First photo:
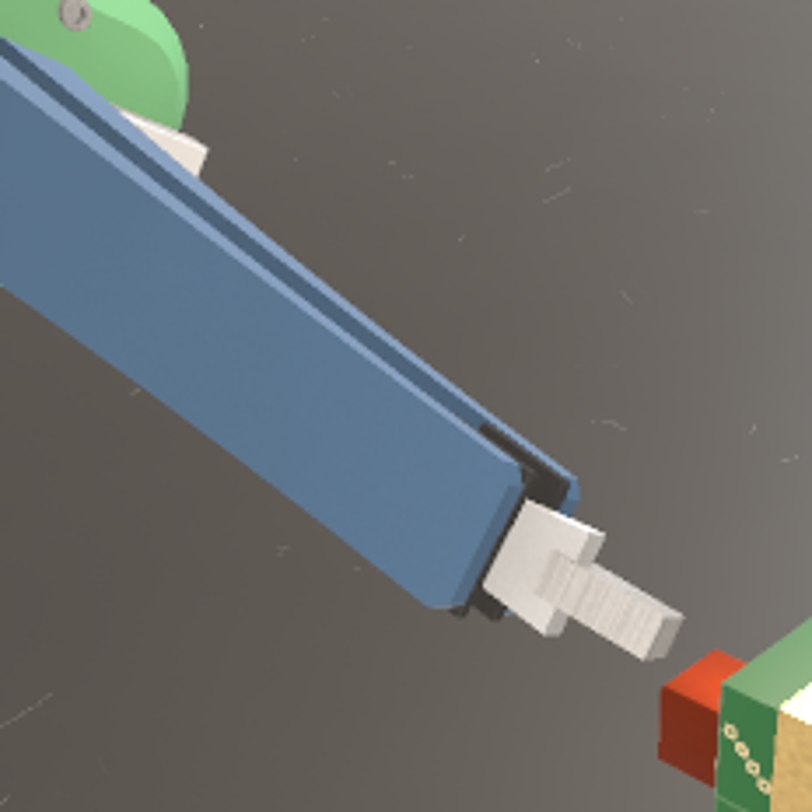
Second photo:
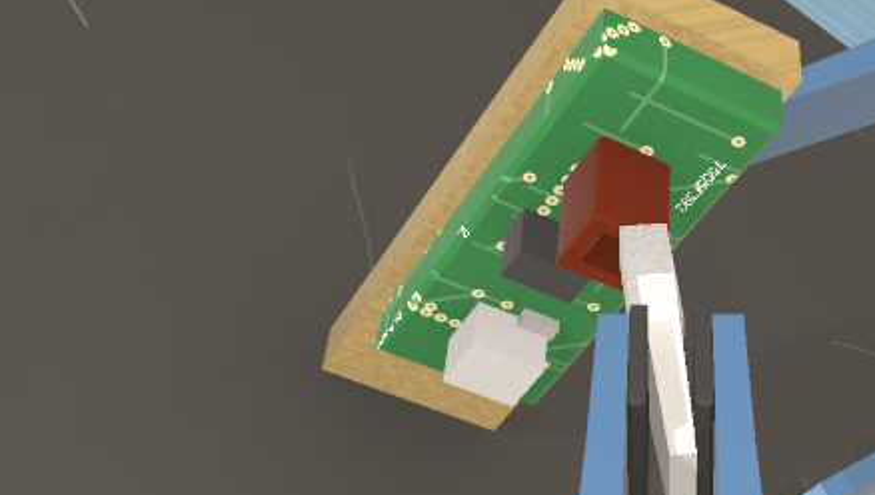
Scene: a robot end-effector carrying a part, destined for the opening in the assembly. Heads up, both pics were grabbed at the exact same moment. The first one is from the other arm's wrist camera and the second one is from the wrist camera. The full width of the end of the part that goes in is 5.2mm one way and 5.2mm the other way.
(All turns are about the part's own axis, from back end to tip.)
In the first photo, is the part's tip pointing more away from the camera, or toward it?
toward

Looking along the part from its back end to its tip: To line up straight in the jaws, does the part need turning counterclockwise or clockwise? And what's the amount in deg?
0 degrees

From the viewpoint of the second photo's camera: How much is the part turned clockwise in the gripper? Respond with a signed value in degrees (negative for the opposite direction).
0
